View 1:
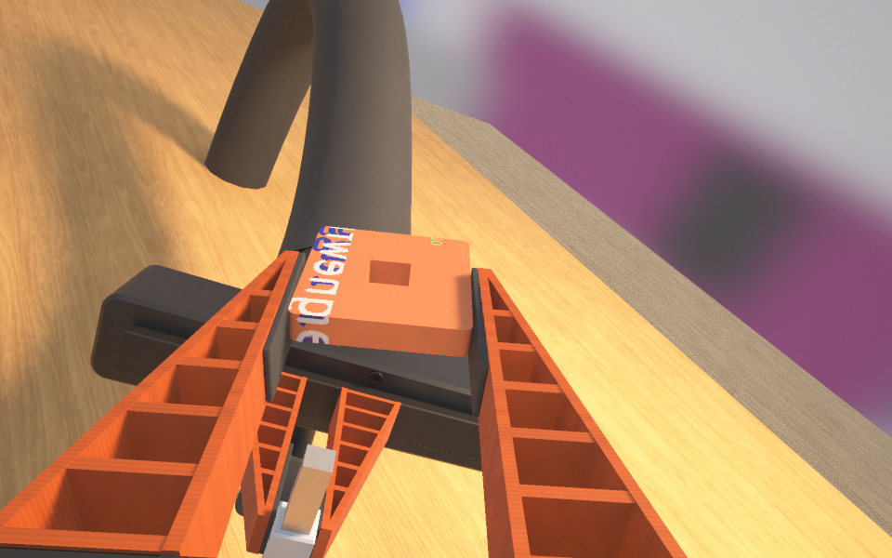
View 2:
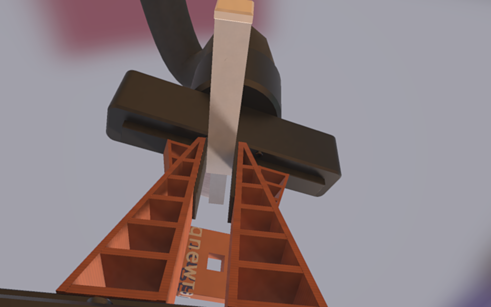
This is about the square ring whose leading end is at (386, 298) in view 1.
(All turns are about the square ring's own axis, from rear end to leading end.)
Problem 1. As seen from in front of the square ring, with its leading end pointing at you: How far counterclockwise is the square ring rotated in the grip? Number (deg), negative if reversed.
1
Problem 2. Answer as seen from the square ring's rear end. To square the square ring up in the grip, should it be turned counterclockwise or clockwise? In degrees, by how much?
counterclockwise, 1°
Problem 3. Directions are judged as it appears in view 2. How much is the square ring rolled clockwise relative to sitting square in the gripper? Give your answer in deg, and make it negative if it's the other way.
-1
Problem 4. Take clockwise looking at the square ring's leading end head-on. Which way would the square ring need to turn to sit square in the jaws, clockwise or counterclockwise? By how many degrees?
clockwise, 1°
